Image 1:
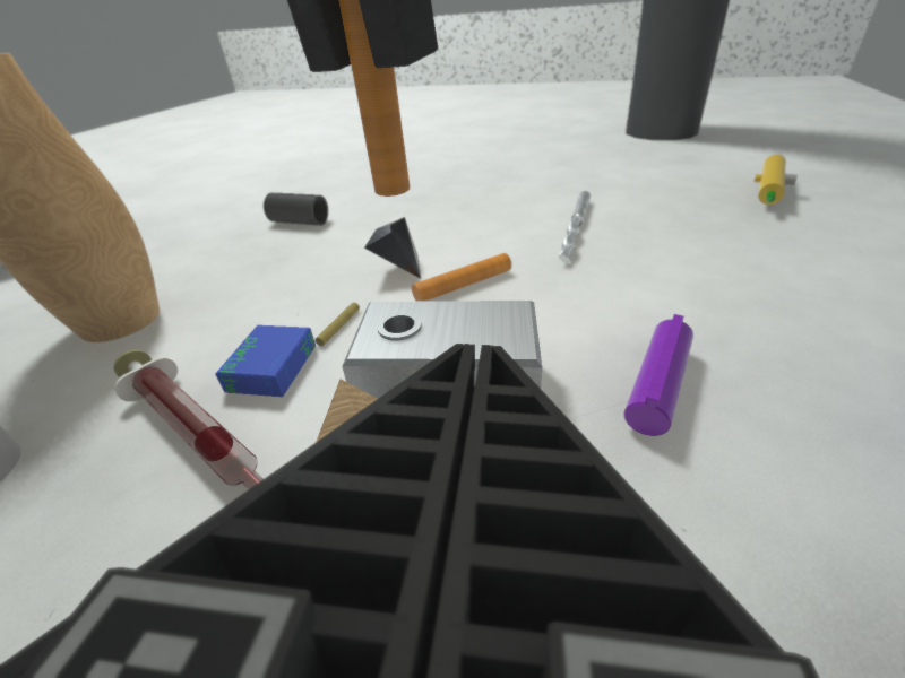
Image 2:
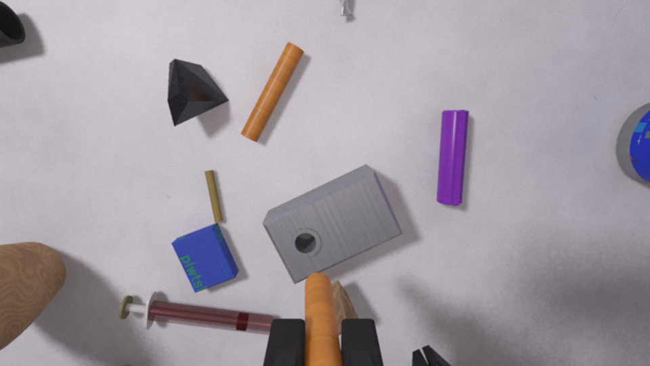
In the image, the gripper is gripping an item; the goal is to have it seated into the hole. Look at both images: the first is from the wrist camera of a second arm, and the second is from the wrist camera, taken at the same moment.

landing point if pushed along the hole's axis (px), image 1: [411, 327]
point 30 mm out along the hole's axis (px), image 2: [304, 265]
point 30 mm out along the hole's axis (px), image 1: [387, 249]
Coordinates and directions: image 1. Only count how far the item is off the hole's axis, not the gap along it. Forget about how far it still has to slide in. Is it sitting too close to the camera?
Yes
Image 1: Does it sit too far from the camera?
No.
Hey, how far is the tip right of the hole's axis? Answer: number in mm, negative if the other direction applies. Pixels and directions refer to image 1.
+4
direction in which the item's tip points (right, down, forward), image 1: [0.08, 0.78, 0.62]
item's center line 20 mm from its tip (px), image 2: [320, 313]
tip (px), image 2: [318, 284]
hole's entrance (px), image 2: [305, 243]
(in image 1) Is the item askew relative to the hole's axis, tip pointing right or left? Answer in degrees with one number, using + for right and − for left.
+1
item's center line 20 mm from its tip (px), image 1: [380, 116]
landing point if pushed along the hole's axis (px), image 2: [315, 242]
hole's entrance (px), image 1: [399, 324]
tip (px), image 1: [392, 189]
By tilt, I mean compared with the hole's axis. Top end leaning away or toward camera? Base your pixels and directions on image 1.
toward
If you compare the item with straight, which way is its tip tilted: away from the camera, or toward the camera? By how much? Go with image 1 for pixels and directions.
Away from the camera, 2 degrees
